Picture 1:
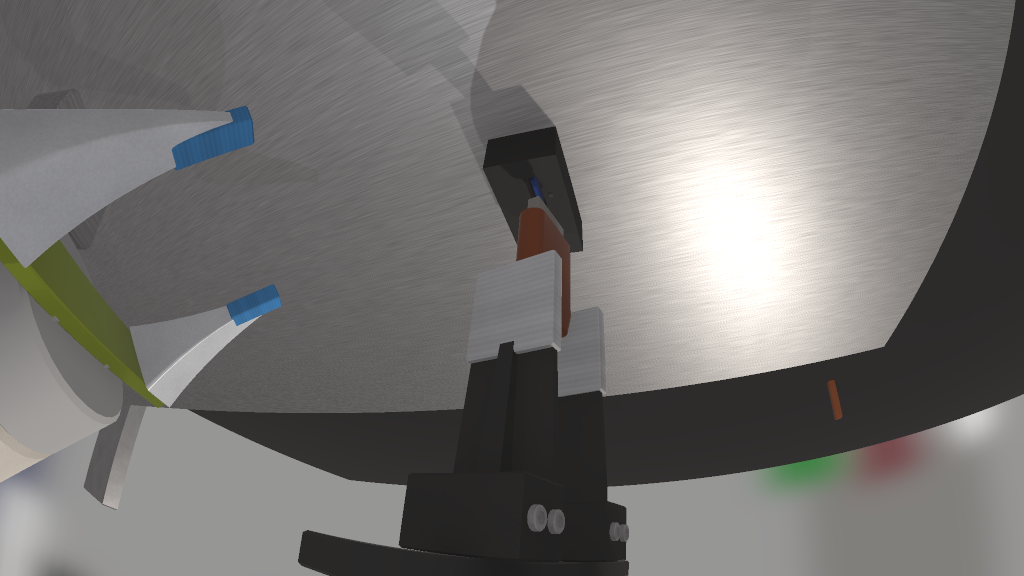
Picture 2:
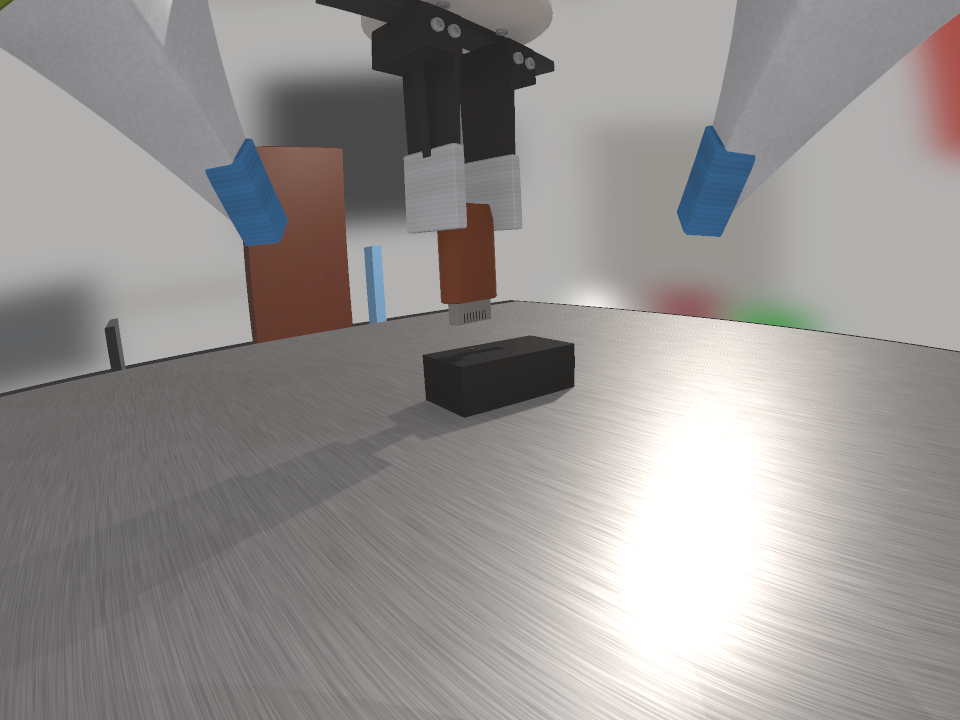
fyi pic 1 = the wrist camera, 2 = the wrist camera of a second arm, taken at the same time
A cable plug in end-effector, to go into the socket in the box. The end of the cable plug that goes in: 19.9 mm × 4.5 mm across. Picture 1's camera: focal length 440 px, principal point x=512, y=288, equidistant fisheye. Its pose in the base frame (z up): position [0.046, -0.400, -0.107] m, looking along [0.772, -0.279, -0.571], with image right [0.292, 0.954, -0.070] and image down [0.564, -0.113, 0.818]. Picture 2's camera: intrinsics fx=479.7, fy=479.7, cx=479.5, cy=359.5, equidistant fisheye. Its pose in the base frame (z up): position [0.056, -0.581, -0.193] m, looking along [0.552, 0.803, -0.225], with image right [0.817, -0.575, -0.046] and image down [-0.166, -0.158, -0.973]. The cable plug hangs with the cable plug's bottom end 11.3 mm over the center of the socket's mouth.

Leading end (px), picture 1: x=546, y=215
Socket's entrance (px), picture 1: x=537, y=197
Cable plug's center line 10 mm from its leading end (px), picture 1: x=545, y=235
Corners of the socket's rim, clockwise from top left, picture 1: x=524, y=178, x=537, y=176, x=550, y=214, x=537, y=216
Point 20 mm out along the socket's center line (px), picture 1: x=535, y=235
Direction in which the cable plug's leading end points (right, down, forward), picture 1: [0.07, -0.82, 0.57]
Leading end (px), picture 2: x=470, y=321
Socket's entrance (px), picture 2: x=479, y=351
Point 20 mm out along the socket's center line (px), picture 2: x=477, y=299
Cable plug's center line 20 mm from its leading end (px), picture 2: x=468, y=269
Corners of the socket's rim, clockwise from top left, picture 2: x=453, y=354, x=497, y=346, x=504, y=348, x=460, y=356
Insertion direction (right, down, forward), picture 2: [0.05, 0.97, 0.22]
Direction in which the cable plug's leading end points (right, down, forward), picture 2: [0.05, 0.97, 0.22]
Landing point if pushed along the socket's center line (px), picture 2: x=472, y=350
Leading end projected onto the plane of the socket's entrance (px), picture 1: x=546, y=194
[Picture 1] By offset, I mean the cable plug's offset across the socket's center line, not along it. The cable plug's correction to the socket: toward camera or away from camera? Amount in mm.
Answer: Away from camera, 1.8 mm.
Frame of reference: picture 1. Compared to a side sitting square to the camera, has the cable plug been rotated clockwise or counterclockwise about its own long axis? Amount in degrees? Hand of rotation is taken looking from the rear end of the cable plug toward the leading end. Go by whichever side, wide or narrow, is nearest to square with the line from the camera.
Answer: 29° counterclockwise
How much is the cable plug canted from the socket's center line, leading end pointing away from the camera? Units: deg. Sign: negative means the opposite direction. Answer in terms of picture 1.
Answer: 0
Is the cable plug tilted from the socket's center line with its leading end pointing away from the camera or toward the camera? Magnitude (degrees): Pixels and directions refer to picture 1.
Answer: 0°
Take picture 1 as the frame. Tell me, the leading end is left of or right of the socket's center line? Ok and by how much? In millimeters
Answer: 3.5 mm right
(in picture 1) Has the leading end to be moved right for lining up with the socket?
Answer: No
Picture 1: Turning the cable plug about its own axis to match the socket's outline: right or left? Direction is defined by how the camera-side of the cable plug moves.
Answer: Right
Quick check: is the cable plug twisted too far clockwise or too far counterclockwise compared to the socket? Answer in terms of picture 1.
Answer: counterclockwise
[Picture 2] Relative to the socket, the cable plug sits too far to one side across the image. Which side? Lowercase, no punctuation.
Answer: left
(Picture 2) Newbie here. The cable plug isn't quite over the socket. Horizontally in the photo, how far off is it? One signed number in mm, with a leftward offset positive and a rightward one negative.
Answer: +2.8 mm
